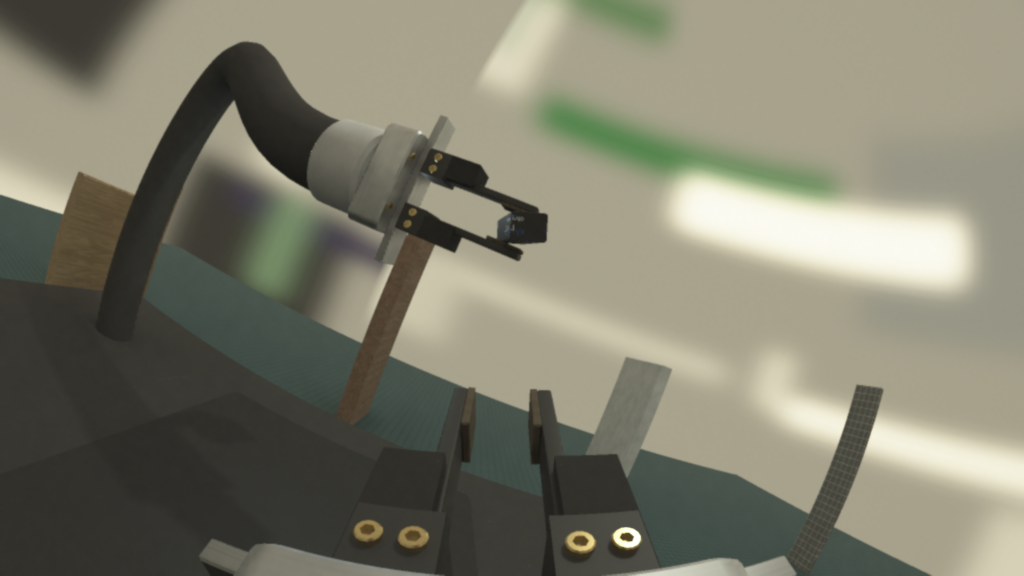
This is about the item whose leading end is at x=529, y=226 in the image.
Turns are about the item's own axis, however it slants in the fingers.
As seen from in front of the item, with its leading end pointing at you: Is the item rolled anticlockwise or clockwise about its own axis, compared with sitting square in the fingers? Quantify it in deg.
anticlockwise, 21°
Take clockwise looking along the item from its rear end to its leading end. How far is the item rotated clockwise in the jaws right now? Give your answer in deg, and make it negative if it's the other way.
21
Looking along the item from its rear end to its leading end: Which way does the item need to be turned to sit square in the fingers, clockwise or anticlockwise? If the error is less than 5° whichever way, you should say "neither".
anticlockwise
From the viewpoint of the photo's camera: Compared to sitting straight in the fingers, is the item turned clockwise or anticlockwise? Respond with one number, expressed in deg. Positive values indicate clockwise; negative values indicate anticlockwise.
-21
